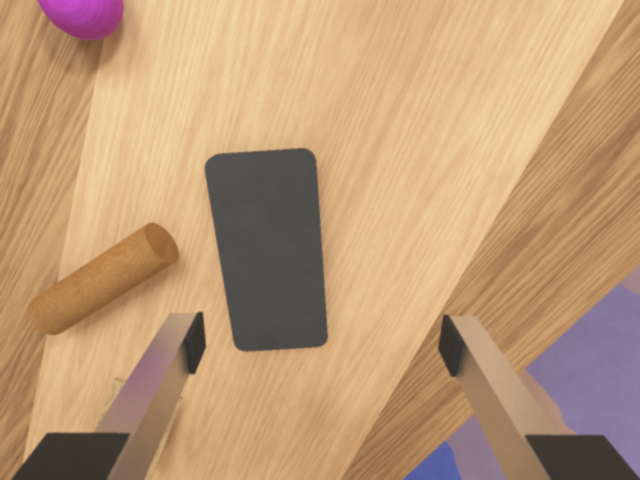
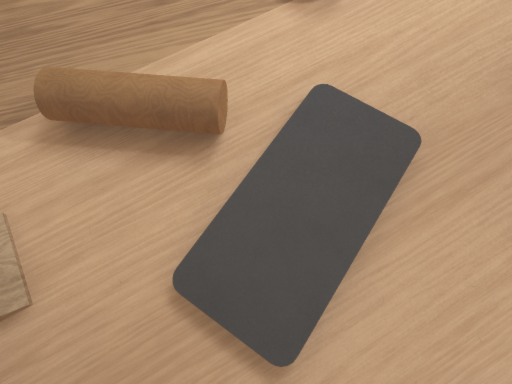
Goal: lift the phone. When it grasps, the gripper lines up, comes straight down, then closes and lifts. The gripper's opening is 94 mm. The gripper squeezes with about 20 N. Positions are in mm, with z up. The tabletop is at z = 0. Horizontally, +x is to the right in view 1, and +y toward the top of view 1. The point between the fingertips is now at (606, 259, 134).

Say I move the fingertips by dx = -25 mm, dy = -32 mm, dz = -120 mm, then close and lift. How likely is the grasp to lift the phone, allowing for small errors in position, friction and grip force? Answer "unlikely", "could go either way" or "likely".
unlikely

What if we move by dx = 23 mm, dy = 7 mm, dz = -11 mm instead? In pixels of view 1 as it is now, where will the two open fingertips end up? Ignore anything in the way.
(266, 299) and (488, 302)

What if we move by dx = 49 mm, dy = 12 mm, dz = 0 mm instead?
(329, 300) and (568, 303)

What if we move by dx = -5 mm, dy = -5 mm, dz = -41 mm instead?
(217, 289) and (405, 292)

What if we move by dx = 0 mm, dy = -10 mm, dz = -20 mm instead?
(218, 322) and (424, 324)

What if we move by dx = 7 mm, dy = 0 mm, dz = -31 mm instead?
(235, 291) and (434, 293)

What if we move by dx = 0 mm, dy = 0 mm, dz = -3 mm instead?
(206, 325) and (437, 327)

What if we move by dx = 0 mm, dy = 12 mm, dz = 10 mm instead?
(194, 316) and (451, 319)
